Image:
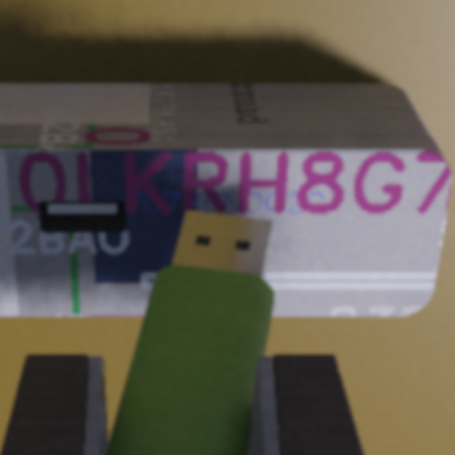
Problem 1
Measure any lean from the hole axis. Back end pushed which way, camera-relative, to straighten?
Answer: Toward the camera.
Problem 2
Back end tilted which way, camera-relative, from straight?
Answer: Away from the camera.
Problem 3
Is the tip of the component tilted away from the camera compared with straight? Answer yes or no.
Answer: no
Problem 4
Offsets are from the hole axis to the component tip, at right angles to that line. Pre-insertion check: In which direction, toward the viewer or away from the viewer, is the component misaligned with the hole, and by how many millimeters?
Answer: Toward the viewer, 1.1 mm
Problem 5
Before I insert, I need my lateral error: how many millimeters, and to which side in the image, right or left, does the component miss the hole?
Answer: 20.4 mm, right
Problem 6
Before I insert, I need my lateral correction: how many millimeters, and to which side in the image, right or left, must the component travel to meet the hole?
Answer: 20.4 mm, left
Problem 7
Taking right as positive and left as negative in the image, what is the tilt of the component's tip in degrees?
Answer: 11°
